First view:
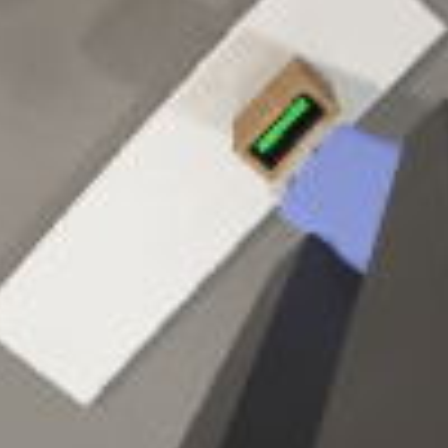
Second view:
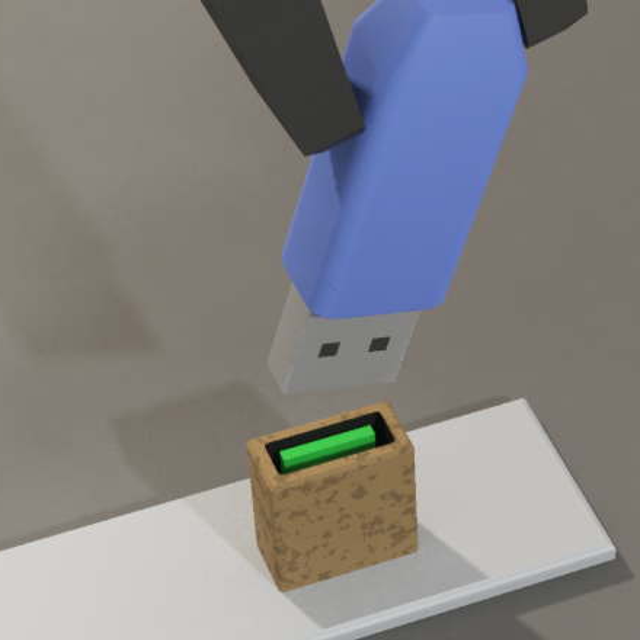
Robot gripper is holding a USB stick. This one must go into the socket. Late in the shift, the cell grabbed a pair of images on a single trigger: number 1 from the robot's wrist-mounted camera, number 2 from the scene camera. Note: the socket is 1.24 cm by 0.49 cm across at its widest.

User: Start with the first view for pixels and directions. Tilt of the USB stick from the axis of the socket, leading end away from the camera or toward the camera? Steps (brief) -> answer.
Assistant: Leading end at (303, 168)
20 mm back along its center line: (355, 196)
If it were straight, that would be at (314, 221)
The difference has a component of 14.1 px toward the camera
At about 7.81 px/mm, that's 14.1 / 7.81 = 1.8 mm
Its back end leans asin(1.8 / 20) = 5° that way, so its leading end points away from the camera
So: away
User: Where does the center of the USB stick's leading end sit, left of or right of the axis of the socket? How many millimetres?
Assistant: right, 1.3 mm
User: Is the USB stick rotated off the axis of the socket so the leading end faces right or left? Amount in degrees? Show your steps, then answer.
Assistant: Leading end at (303, 168)
20 mm back along its center line: (355, 196)
If it were straight, that would be at (314, 221)
The difference has a component of 45.7 px right
At about 8.32 px/mm, that's 45.7 / 8.32 = 5.5 mm
Its back end leans asin(5.5 / 20) = 16° that way, so its leading end points left
So: left, 16°
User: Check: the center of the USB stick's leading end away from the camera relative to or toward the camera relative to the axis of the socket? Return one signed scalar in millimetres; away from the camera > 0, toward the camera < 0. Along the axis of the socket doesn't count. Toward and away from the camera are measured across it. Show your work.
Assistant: The first view: leading end at (303, 168), socket at (286, 131)
The second view: leading end at (330, 373), socket at (330, 443)
Let g be the gap along the axis, d the offset away from the first view's camera, and s the offset to the right in the first view
s ≈ 1.3 mm
In the first view it looks 5.4 mm out along the axis: 0.29 g + 0.96 d - 0.01 s = 5.4
In the second view it looks 6.7 mm out along the axis: 0.71 g - 0.66 d - 0.24 s = 6.7
Solving: g = 11.8 mm, d = 2.1 mm
So: 2.1
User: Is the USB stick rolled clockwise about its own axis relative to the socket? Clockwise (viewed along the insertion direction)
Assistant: no
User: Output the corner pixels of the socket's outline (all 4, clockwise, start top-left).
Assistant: (304, 89), (328, 111), (270, 172), (245, 150)
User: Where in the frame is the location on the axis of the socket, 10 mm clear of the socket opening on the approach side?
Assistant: (290, 152)
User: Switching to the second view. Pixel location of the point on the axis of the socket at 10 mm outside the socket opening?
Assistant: (324, 369)
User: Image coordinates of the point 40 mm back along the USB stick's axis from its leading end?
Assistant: (442, 43)
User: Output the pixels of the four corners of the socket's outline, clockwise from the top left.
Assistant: (263, 444), (379, 410), (396, 441), (279, 476)
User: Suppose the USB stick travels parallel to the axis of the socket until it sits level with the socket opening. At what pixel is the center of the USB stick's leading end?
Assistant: (336, 459)
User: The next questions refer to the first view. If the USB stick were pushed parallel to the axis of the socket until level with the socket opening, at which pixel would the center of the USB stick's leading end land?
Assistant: (298, 143)
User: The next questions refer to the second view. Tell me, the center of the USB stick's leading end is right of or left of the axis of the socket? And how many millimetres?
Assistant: right, 0.5 mm
